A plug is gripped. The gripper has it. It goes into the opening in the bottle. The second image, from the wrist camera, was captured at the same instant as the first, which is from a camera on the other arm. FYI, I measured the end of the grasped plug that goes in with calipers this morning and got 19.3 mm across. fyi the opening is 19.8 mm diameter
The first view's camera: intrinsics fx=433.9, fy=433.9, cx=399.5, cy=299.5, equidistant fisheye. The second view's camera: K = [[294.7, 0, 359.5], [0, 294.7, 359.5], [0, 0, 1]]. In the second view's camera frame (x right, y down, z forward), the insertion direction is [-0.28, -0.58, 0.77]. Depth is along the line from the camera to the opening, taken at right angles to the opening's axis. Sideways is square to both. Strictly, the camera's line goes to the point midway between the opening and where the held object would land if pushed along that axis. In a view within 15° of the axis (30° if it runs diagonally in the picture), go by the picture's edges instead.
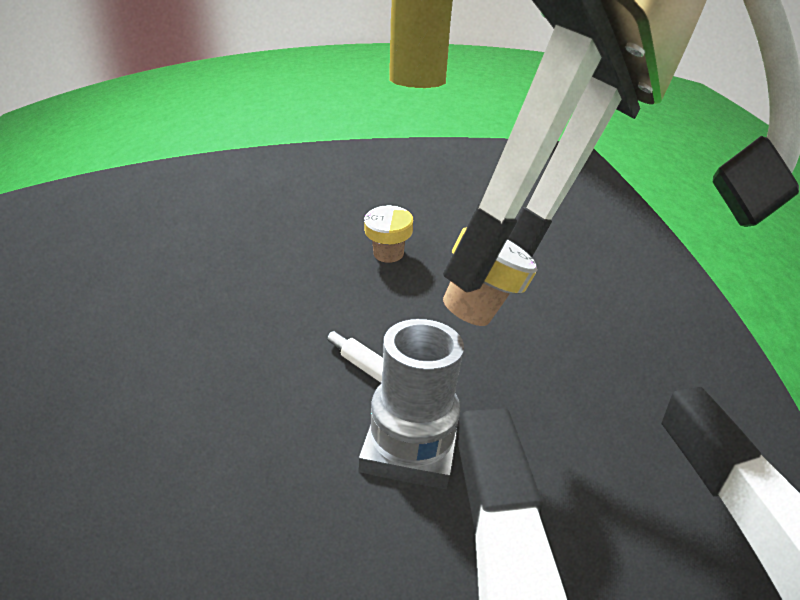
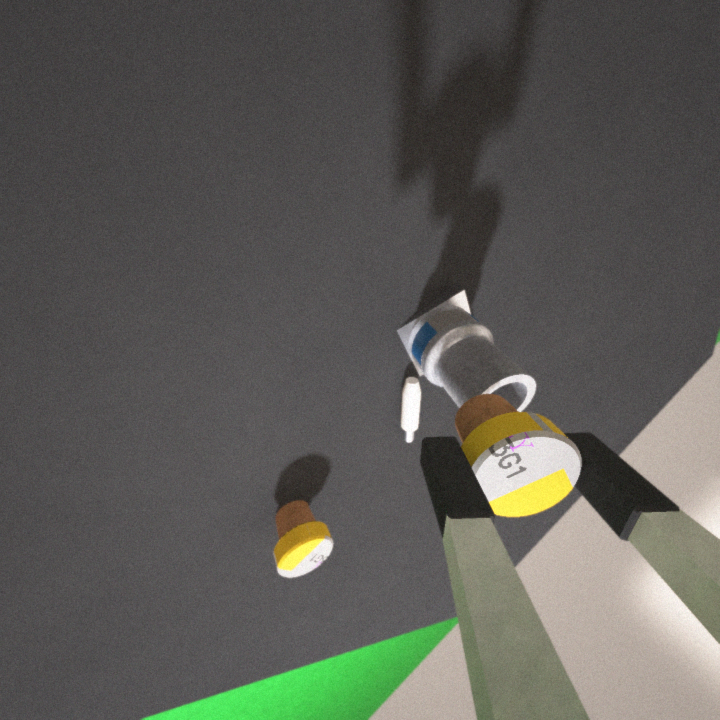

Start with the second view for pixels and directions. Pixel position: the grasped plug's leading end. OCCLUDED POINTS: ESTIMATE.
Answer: (483, 418)

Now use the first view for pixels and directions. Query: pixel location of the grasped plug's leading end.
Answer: (466, 309)

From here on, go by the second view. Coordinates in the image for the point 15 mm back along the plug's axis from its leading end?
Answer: (506, 450)

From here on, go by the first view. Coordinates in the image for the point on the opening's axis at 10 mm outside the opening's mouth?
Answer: (427, 316)

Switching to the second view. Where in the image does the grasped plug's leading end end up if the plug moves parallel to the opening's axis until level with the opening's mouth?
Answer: (468, 400)

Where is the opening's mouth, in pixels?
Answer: (502, 403)

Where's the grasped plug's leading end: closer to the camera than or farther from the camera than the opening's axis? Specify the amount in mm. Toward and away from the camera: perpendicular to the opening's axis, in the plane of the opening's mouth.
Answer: 14.4 mm closer

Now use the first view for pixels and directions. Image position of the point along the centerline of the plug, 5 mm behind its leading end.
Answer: (473, 297)

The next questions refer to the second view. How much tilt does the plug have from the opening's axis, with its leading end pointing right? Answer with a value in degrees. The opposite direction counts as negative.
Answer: 2

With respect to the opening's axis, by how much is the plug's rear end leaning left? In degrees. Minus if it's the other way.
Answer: 2

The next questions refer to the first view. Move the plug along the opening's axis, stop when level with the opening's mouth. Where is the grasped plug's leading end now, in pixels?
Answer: (463, 329)

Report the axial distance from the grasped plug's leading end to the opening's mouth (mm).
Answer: 8.0

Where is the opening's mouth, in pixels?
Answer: (424, 342)

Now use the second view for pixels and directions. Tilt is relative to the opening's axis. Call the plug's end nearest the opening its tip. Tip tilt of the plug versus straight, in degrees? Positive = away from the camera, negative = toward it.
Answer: +19°

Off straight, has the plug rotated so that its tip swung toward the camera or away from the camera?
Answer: Away from the camera

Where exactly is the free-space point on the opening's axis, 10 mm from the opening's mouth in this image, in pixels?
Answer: (522, 424)

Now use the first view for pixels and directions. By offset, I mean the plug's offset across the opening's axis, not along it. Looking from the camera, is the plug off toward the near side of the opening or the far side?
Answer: Far side

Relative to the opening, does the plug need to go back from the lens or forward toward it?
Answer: Forward toward the lens, 10.7 mm.
